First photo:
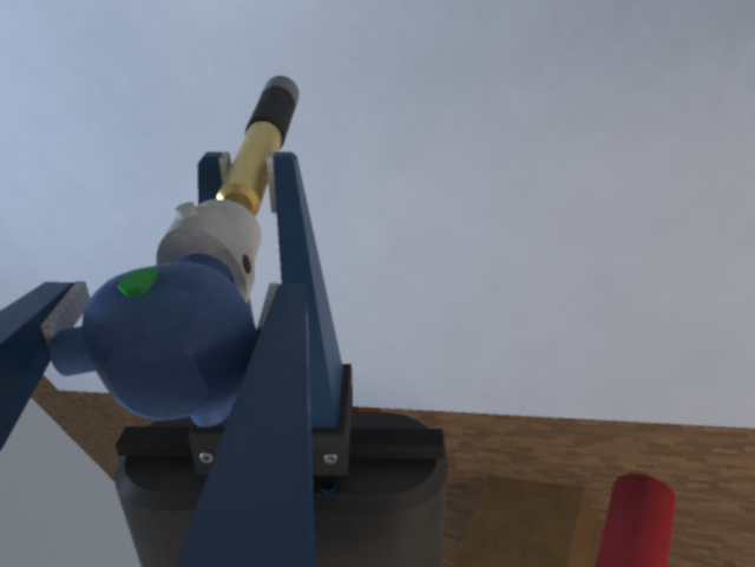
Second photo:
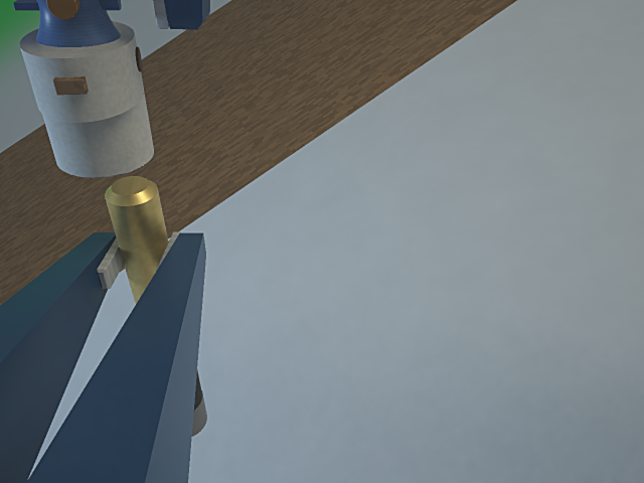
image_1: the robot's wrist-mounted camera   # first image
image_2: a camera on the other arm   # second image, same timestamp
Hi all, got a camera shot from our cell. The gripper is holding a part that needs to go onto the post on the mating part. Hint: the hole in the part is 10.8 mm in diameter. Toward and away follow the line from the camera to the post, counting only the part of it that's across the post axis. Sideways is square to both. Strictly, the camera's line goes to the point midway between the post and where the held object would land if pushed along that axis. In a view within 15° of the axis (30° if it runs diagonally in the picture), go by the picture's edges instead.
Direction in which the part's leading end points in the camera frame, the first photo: [-0.01, -0.54, 0.84]

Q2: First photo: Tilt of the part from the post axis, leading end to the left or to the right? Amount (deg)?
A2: Right, 1°
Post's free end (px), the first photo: (237, 205)
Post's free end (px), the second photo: (129, 185)
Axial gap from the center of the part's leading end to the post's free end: 7.7 mm
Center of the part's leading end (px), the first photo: (224, 232)
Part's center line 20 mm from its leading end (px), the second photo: (80, 41)
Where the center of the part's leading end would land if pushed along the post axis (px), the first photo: (231, 215)
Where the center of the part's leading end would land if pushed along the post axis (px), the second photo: (116, 192)
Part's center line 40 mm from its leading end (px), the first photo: (175, 342)
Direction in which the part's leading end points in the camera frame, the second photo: [-0.04, 0.81, 0.59]
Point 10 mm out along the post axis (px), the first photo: (228, 227)
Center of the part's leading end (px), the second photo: (107, 156)

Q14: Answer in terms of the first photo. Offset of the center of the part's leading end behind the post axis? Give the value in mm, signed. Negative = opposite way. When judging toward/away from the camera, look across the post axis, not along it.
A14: 3.1

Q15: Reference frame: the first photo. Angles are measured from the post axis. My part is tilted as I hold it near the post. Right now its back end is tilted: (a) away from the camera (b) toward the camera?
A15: b

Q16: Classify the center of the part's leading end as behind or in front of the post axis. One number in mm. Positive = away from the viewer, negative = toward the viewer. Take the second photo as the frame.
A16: -1.7
